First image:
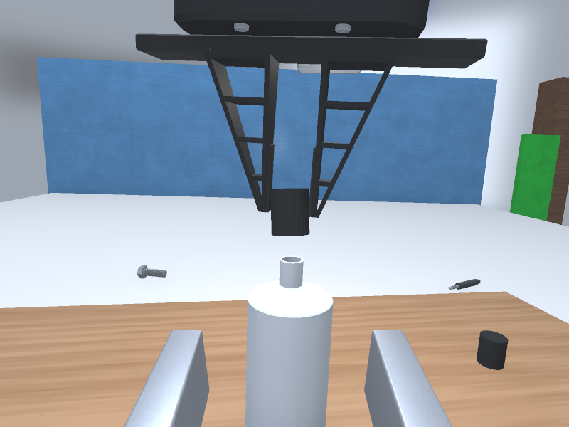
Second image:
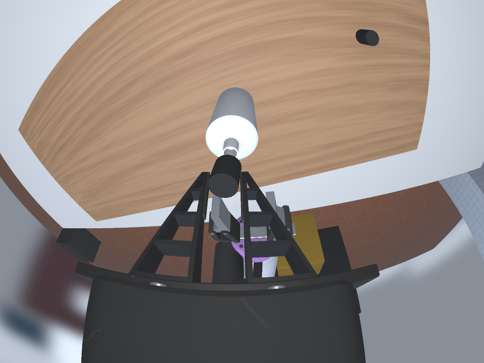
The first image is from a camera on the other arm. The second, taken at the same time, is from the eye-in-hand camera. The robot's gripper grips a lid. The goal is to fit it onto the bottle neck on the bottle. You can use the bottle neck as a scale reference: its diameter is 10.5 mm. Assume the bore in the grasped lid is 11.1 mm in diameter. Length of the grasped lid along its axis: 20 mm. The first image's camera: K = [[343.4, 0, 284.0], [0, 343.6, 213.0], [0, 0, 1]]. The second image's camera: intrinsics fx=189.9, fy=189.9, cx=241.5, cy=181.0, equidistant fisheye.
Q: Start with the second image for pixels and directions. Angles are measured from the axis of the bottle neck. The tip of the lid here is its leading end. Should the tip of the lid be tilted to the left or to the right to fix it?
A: The tip should be tilted to the left.

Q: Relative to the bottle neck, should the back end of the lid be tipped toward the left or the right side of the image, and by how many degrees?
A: Toward the right side, 5 degrees

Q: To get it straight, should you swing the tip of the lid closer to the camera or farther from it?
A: closer

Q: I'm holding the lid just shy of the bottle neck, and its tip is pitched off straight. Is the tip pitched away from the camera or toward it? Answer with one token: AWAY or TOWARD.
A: AWAY

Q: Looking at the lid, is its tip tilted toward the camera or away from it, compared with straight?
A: away

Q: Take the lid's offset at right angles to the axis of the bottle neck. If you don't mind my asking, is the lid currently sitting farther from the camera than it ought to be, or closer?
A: farther

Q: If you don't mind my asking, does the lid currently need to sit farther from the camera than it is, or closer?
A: closer

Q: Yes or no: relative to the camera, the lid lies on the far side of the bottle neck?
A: Yes
